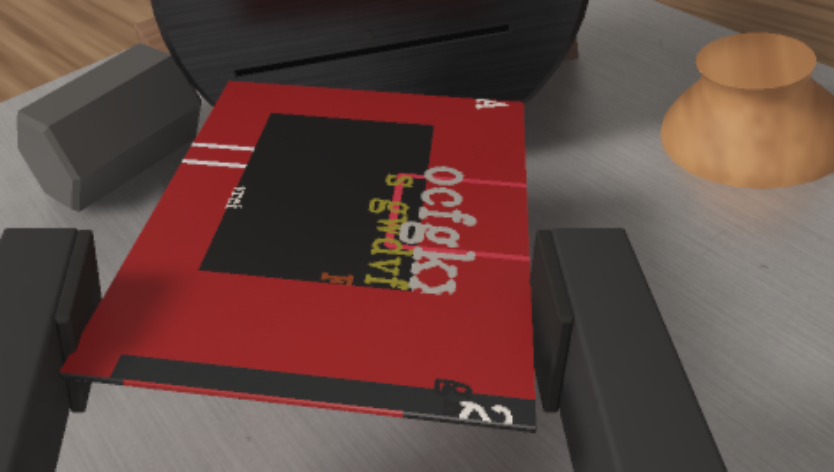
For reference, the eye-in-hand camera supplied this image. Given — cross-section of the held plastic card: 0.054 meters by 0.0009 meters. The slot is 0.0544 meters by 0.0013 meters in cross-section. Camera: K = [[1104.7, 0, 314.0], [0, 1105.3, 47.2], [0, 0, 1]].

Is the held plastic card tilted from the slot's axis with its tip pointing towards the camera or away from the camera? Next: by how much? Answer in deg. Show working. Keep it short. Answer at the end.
Tip at (373, 93)
50 mm back along its center line: (335, 235)
If it were straight, that would be at (385, 269)
The difference has a component of 33.4 px towards the camera
At about 5.61 px/mm, that's 33.4 / 5.61 = 6.0 mm
Its back end leans asin(6.0 / 50) = 7° that way, so its tip points away from the camera
=> away, 7°
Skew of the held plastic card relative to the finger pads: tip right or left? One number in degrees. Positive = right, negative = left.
9
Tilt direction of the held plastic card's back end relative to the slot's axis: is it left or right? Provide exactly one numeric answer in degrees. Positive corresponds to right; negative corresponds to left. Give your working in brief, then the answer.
Tip at (373, 93)
50 mm back along its center line: (335, 235)
If it were straight, that would be at (385, 269)
The difference has a component of 47.3 px left
At about 7.03 px/mm, that's 47.3 / 7.03 = 6.7 mm
Its back end leans asin(6.7 / 50) = 8° that way, so its tip points right
=> -8
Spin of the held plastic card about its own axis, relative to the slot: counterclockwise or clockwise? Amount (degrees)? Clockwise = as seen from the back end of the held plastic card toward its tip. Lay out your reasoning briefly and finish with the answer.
Across its tip, its midline runs from (236, 83) to (515, 103)
Matched to the slot, that would run from (239, 107) to (514, 77)
So it's rolled about 11° clockwise
=> clockwise, 11°
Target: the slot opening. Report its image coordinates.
(370, 51)
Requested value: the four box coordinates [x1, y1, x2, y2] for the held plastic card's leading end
[236, 80, 515, 105]
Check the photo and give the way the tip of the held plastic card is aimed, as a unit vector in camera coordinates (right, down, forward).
[0.16, -0.36, 0.92]
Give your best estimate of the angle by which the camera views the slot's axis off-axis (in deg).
28°
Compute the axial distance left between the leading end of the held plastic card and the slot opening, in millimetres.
16.1 mm
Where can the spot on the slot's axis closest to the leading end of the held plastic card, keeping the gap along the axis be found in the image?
(373, 93)
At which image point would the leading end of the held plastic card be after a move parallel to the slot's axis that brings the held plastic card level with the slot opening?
(370, 51)
